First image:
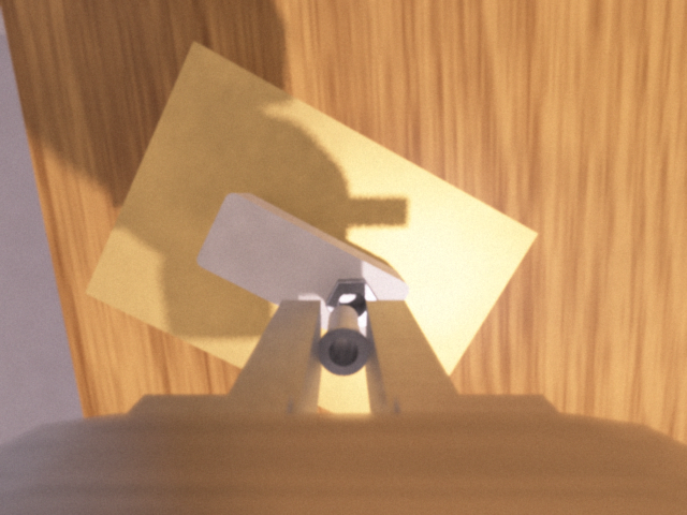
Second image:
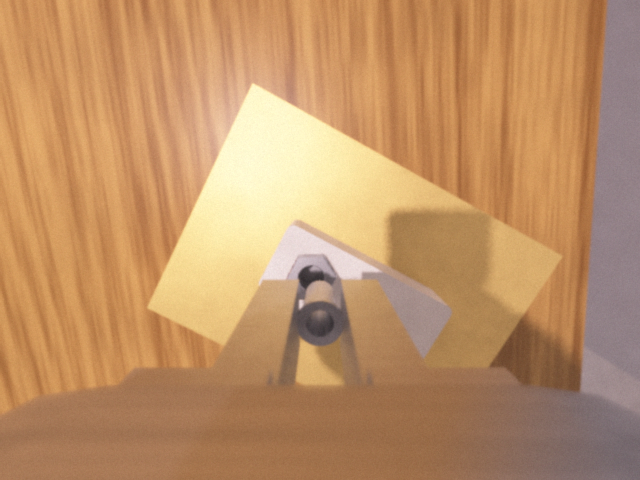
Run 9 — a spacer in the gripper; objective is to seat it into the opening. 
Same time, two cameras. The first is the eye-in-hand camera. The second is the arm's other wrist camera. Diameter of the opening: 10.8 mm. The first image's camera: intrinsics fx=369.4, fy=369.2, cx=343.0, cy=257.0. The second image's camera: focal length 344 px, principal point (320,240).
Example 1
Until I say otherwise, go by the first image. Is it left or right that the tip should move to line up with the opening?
right
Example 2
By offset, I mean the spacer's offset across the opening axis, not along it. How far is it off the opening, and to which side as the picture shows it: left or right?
3.6 mm to the left
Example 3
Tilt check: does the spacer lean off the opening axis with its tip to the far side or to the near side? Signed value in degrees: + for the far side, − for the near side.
0.1
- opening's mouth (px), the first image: (352,305)
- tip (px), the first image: (343,319)
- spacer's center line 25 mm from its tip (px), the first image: (343,350)
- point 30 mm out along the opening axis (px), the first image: (355,334)
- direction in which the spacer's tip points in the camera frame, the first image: [0.00, -0.17, 0.99]
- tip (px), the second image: (319,294)
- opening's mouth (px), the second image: (311,278)
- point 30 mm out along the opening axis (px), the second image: (308,304)
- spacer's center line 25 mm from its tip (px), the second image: (319,322)
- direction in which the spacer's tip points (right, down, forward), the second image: [0.00, -0.17, 0.99]
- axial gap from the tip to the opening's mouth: 18.4 mm
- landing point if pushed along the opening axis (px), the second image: (320,279)
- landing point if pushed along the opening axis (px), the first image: (343,303)
